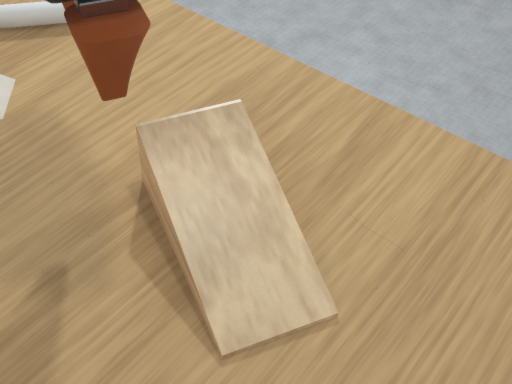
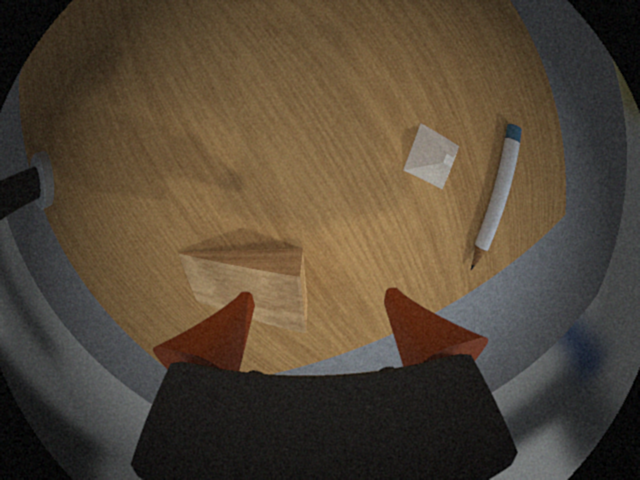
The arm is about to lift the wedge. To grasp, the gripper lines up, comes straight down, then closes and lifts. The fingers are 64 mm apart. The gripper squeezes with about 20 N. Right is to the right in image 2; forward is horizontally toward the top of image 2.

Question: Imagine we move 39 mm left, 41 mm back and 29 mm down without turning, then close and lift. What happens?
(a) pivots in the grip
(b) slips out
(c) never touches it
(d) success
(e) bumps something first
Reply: c
